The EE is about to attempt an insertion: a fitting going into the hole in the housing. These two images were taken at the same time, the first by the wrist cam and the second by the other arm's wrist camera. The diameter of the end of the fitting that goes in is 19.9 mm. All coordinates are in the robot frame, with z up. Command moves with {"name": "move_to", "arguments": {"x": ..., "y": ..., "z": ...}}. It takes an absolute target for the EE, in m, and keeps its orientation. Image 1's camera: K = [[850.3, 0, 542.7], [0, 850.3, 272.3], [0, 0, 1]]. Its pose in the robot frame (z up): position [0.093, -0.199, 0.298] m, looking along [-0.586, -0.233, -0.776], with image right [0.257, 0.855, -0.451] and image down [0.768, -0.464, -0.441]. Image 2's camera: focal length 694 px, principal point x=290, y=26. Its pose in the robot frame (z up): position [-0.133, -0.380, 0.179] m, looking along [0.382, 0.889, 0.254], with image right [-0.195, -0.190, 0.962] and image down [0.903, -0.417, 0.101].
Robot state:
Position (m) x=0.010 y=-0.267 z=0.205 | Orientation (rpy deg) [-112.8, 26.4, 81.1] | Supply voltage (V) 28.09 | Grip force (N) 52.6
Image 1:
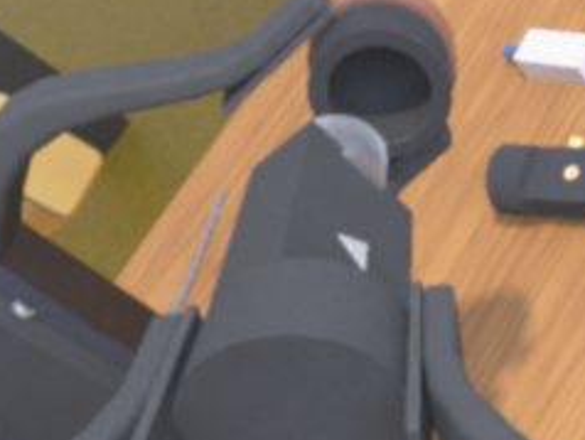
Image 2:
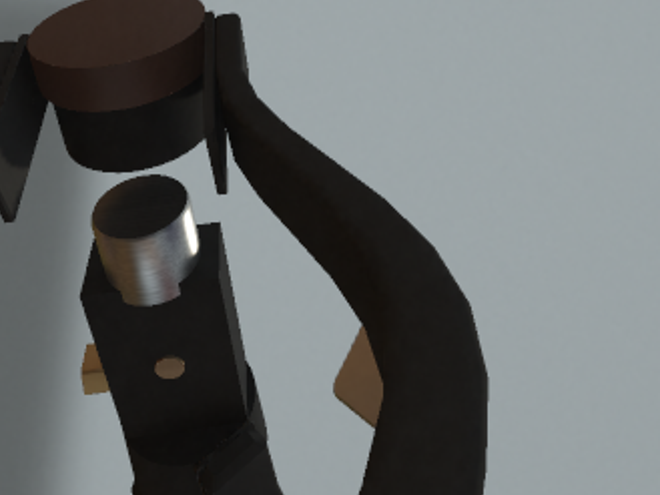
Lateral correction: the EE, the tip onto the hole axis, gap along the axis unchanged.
{"name": "move_to", "arguments": {"x": 0.009, "y": -0.255, "z": 0.207}}
